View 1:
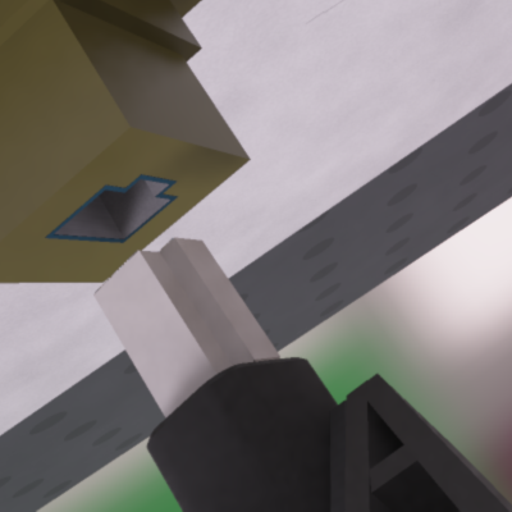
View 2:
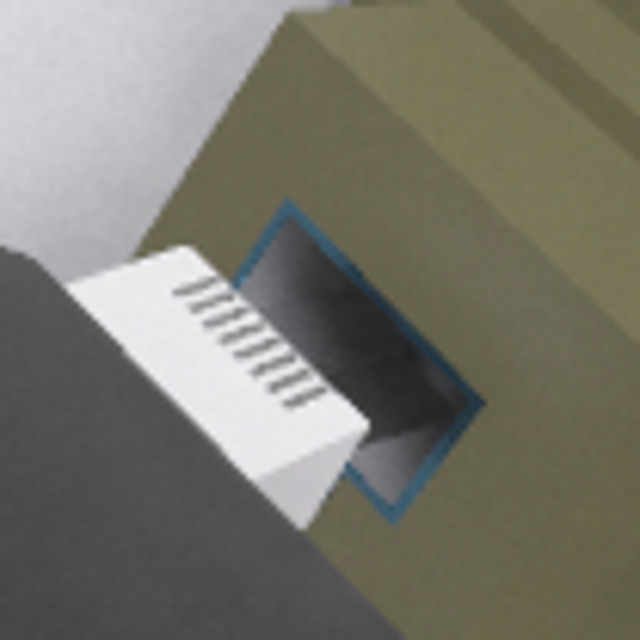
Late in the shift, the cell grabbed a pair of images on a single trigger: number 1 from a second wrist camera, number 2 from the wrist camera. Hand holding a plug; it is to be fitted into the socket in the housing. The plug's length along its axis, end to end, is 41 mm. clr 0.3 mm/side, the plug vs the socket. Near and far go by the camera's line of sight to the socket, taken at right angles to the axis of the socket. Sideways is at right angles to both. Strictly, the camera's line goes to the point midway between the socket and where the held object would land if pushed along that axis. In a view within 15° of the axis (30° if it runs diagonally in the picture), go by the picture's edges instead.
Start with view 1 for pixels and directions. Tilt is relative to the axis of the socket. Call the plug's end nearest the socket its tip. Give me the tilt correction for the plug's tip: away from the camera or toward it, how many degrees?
Toward the camera, 5°
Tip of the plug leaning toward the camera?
No
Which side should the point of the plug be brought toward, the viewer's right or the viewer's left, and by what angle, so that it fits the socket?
The viewer's right, 2°
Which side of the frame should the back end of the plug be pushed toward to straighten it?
Left
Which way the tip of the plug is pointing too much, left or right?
It points too much to the left.
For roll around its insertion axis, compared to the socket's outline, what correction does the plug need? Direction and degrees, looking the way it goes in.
Clockwise 2°
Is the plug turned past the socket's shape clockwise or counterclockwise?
counterclockwise
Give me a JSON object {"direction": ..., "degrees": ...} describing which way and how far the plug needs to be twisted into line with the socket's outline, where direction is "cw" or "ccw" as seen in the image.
{"direction": "cw", "degrees": 2}
